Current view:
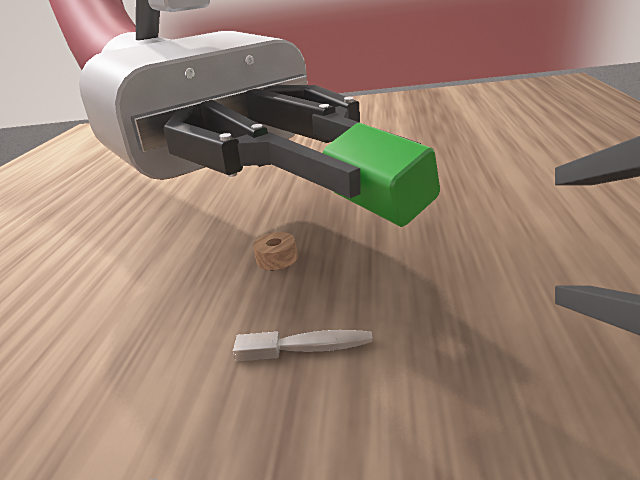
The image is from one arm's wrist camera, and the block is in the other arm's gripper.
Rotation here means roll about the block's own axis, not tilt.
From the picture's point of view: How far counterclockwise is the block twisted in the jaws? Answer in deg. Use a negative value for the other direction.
18
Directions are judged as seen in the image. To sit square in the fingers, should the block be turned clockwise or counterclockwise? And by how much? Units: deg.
Clockwise, 18°
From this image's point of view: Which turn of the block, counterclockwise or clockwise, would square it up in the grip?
Clockwise
